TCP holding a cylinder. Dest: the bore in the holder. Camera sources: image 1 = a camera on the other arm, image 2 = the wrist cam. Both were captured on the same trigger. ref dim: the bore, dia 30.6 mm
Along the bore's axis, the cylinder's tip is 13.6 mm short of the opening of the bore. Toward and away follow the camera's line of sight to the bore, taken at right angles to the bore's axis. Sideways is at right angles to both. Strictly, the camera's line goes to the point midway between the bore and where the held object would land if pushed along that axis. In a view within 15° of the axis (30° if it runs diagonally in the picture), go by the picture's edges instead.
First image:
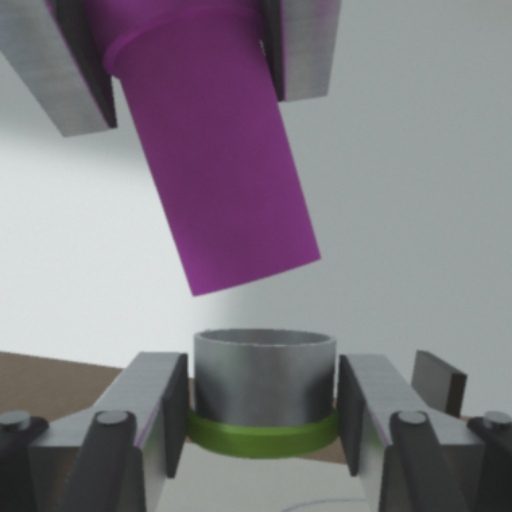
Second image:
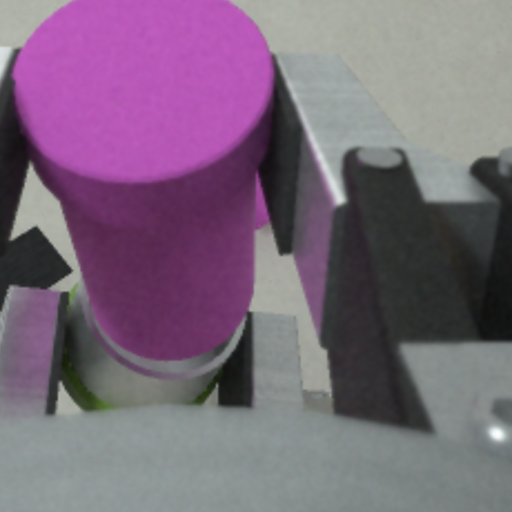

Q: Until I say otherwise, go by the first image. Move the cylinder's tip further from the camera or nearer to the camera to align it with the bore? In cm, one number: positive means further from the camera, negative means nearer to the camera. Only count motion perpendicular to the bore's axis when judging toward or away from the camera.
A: 0.4
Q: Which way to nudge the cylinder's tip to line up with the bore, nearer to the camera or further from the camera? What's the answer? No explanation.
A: Further
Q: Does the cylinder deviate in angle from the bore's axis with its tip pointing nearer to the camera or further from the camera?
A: Further
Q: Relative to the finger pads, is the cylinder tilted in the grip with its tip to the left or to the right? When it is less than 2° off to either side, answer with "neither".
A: Right
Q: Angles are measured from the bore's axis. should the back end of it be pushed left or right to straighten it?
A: right
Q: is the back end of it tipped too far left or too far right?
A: left
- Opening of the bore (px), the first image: (266, 335)
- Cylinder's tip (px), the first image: (257, 277)
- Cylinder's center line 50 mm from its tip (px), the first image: (183, 39)
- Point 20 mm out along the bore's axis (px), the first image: (268, 249)
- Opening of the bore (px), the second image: (165, 295)
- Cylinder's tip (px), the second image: (171, 279)
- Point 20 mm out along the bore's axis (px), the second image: (193, 243)
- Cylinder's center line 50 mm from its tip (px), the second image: (148, 110)
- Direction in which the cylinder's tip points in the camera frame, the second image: [0.02, 0.67, 0.75]
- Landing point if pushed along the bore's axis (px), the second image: (153, 313)
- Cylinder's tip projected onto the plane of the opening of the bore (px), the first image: (255, 337)
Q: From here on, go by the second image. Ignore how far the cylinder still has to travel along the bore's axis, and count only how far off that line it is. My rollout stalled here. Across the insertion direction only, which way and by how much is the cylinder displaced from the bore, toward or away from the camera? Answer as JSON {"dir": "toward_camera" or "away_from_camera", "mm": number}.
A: {"dir": "toward_camera", "mm": 5}
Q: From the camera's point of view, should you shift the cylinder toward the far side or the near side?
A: The far side
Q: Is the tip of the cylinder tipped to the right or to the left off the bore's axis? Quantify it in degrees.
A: Right, 16°
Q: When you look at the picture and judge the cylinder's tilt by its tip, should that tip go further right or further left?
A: The tip should go further left.
